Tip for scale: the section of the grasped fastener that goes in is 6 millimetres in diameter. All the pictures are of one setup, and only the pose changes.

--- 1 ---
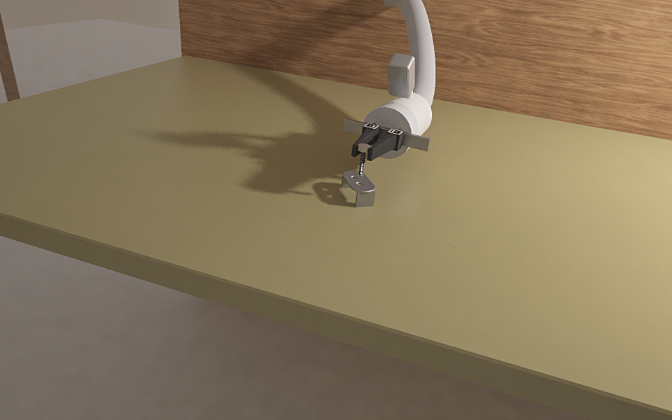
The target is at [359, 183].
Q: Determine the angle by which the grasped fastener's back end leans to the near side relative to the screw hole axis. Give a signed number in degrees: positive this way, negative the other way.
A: 0.0
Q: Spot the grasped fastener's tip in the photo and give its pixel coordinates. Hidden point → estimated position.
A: [360, 174]
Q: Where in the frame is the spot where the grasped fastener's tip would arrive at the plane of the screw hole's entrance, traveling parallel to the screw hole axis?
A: [359, 183]
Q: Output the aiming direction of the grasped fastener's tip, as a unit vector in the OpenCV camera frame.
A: [-0.09, 0.87, 0.48]

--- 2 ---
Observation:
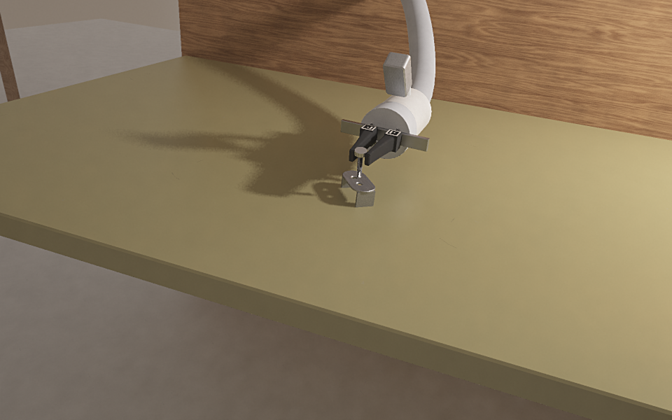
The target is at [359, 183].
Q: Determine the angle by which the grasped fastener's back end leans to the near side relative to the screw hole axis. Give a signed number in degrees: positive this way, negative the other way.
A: 11.4
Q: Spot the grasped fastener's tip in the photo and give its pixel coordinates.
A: [358, 176]
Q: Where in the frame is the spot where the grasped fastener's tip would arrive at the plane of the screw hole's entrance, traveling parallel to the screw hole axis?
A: [357, 183]
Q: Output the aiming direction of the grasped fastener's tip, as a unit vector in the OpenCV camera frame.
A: [-0.03, 0.77, 0.64]

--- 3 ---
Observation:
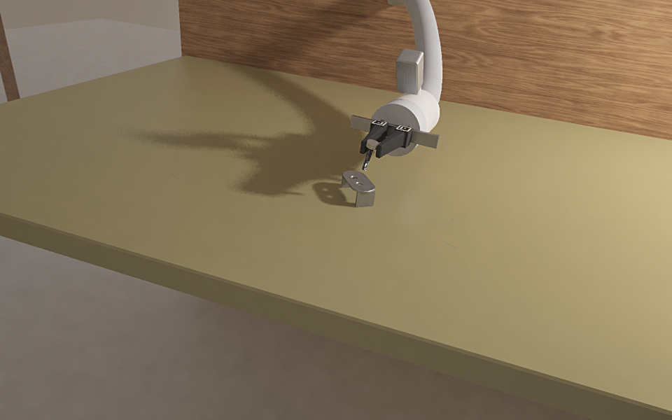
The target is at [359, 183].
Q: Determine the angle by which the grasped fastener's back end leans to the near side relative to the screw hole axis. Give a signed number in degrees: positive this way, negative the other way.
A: 6.5
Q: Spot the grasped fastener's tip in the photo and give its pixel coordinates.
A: [363, 169]
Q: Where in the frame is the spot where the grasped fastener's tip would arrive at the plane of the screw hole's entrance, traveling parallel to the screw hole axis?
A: [361, 185]
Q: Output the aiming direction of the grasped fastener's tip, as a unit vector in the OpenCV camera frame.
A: [-0.26, 0.78, 0.57]

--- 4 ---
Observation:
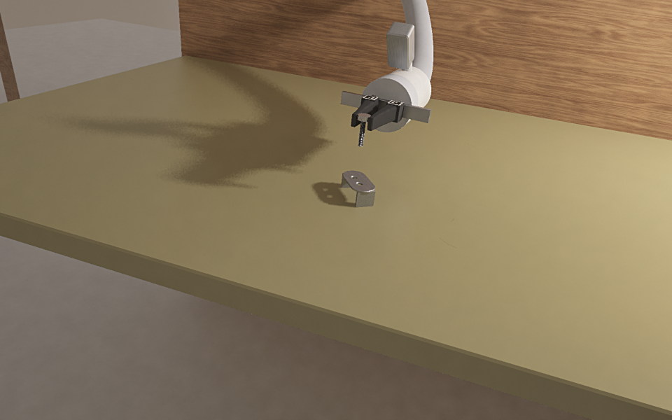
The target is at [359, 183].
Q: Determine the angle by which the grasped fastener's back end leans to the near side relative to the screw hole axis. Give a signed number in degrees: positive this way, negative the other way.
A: 0.0
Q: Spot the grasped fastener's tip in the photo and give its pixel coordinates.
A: [360, 145]
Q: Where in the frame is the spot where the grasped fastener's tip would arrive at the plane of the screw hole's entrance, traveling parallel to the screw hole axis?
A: [355, 183]
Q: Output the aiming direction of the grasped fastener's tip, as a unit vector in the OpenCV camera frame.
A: [-0.09, 0.87, 0.48]

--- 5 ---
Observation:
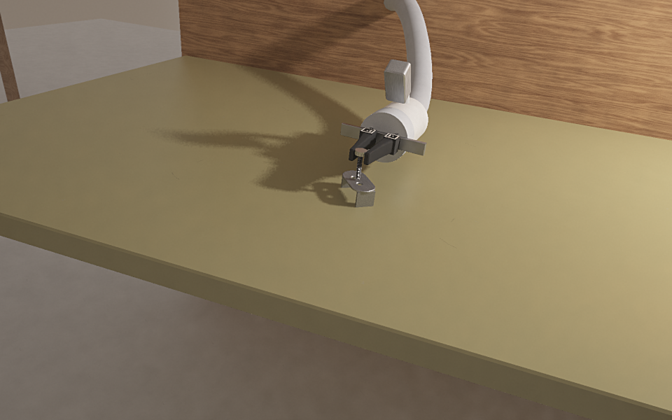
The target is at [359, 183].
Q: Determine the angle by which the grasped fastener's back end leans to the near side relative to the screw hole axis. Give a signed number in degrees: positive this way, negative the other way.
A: 0.2
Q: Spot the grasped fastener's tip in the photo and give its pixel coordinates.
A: [357, 178]
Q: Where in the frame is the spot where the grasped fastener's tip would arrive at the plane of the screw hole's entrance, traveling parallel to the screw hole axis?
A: [357, 180]
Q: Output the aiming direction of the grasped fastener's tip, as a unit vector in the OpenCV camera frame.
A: [-0.09, 0.87, 0.48]

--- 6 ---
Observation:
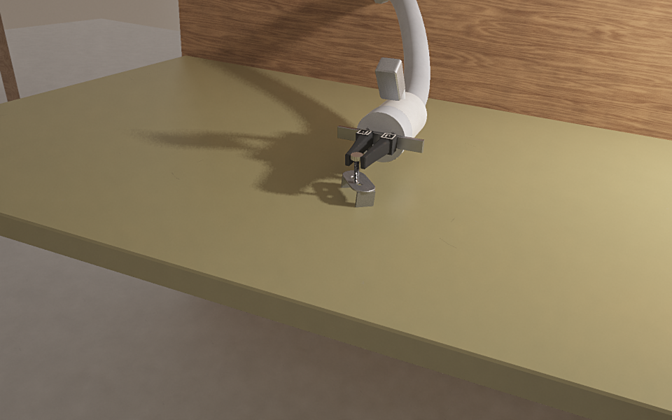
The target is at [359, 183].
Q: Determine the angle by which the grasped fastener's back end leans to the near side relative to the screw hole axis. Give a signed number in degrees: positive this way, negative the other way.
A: 2.2
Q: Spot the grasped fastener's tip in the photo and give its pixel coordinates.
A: [356, 182]
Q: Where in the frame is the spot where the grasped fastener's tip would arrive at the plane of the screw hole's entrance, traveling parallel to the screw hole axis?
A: [356, 182]
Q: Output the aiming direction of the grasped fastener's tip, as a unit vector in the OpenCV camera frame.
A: [0.00, 0.86, 0.51]

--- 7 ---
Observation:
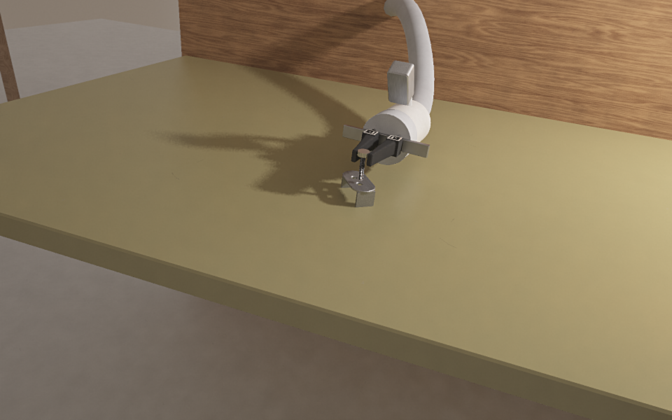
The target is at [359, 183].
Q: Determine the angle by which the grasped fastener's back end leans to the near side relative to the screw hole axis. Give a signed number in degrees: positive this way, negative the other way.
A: 1.3
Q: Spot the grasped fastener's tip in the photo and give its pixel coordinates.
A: [360, 179]
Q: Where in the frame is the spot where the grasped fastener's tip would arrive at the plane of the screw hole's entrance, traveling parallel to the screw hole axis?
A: [359, 183]
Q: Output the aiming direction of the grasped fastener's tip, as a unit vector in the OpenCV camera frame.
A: [-0.08, 0.86, 0.50]
